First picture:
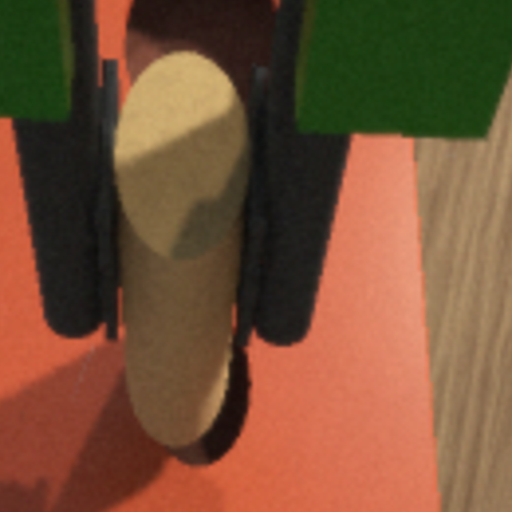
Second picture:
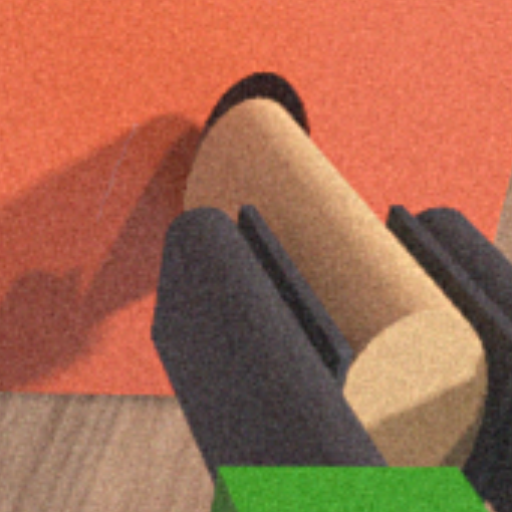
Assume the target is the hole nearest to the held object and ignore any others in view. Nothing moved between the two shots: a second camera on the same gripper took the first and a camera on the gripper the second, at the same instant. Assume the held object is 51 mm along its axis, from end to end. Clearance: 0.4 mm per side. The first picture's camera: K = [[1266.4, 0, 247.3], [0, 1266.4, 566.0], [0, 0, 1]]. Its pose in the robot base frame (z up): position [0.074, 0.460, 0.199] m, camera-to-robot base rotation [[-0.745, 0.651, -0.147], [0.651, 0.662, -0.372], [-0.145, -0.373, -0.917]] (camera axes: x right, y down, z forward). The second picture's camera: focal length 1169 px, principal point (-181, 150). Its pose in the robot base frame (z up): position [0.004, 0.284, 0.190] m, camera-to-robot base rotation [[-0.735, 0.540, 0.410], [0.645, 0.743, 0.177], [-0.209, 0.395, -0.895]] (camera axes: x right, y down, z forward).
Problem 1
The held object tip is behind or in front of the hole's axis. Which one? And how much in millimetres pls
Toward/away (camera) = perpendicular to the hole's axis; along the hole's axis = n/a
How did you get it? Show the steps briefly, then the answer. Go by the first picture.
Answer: The first picture: tip at (177, 360), hole at (198, 383)
The second picture: tip at (241, 193), hole at (250, 168)
Let g be the gap along the axis, d the offset away from the first picture's camera, and s the offset to the right in the first picture
s ≈ -3.3 mm
In the first picture it looks 3.6 mm out along the axis: 0.51 g + 0.86 d + 0.01 s = 3.6
In the second picture it looks 2.4 mm out along the axis: 0.49 g - 0.72 d + 0.49 s = 2.4
Solving: g = 7.7 mm, d = -0.3 mm
Final answer: 0.3 mm in front
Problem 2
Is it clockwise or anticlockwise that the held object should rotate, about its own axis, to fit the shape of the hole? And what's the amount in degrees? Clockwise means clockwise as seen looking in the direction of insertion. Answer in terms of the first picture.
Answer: 1° anticlockwise
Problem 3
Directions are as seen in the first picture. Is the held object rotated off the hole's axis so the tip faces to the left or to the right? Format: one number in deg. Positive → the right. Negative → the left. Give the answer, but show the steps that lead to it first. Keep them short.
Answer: Tip at (177, 360)
50 mm back along its center line: (182, 158)
If it were straight, that would be at (162, 142)
The difference has a component of 19.5 px to the right
At about 8.31 px/mm, that's 19.5 / 8.31 = 2.3 mm
Its tail end leans asin(2.3 / 50) = 3° that way, so its tip points to the left
Final answer: -3
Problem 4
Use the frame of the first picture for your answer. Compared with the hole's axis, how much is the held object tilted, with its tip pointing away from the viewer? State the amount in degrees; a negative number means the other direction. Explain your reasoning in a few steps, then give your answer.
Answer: Tip at (177, 360)
50 mm back along its center line: (182, 158)
If it were straight, that would be at (162, 142)
The difference has a component of 16.7 px toward the viewer
At about 6.66 px/mm, that's 16.7 / 6.66 = 2.5 mm
Its tail end leans asin(2.5 / 50) = 3° that way, so its tip points away from the viewer
Final answer: 3
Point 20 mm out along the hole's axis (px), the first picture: (196, 314)
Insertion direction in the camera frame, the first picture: [-0.02, 0.38, 0.93]
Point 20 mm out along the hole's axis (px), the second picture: (293, 231)
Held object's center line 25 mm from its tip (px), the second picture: (306, 290)
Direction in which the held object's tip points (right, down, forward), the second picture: [0.00, -0.44, 0.90]
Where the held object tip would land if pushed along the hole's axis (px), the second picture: (227, 171)
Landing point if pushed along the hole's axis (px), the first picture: (178, 385)
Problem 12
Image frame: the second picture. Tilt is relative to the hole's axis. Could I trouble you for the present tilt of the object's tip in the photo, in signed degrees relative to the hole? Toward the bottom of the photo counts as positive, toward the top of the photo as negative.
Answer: -3°
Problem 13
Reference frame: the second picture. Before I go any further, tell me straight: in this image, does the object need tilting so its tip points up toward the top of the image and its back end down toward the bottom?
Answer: No
